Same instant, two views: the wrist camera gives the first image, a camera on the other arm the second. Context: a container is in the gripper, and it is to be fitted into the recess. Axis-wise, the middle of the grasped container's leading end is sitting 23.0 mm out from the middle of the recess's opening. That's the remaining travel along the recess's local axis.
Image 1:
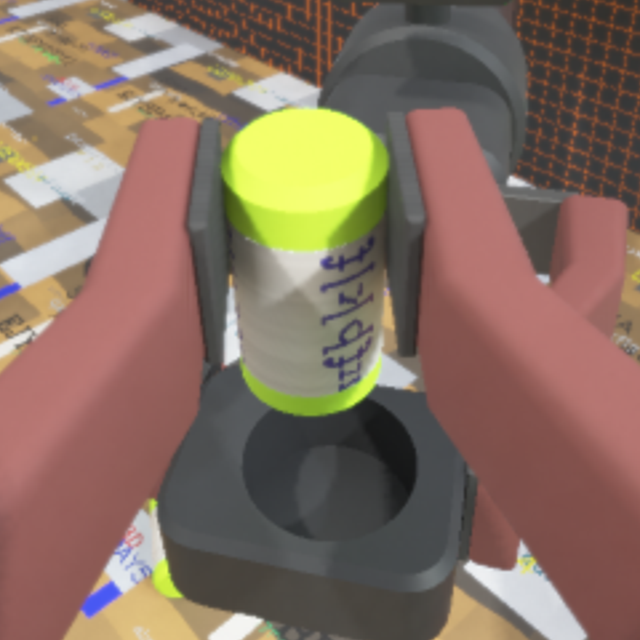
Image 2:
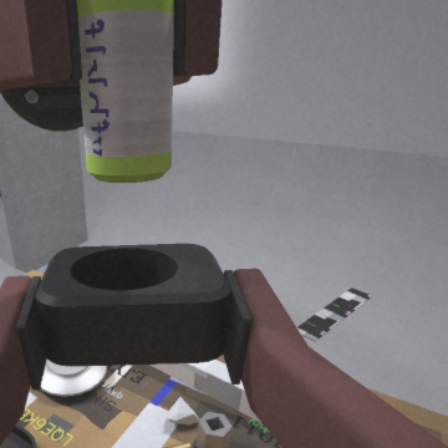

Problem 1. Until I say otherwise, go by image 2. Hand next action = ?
It's lined up and straight, so push it straight in.

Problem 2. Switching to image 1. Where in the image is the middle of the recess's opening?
(329, 459)

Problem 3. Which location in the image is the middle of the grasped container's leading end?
(311, 367)

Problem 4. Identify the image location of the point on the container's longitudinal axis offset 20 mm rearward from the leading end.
(307, 265)

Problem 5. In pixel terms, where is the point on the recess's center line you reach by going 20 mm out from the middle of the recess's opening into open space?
(327, 376)

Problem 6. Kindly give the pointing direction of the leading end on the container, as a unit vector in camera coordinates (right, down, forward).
[0.04, 0.81, 0.59]

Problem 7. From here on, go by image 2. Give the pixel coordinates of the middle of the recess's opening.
(123, 266)

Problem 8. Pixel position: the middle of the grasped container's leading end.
(129, 176)

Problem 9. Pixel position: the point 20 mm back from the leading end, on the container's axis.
(126, 82)

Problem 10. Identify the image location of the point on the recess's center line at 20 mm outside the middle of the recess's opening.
(120, 190)

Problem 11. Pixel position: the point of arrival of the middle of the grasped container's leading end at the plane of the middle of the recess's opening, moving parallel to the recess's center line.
(132, 264)

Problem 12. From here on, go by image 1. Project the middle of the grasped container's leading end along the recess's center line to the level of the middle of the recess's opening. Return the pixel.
(314, 464)
